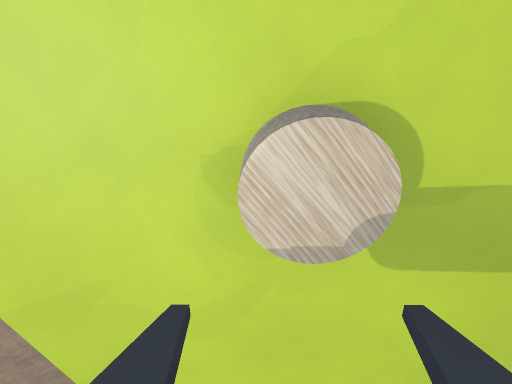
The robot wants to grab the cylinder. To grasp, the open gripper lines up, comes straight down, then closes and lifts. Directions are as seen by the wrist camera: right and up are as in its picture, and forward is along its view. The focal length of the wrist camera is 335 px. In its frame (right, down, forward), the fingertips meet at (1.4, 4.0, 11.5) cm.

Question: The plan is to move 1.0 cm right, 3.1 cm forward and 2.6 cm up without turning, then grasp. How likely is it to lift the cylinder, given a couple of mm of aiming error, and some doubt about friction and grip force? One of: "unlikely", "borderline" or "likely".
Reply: borderline

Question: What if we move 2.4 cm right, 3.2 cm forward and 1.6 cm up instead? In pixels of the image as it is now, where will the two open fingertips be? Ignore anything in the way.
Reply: (258, 248) and (425, 248)

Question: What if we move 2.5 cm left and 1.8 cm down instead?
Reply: (117, 360) and (329, 361)

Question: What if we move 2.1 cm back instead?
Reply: (175, 334) and (435, 336)

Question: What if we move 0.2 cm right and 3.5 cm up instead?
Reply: (196, 207) and (409, 206)
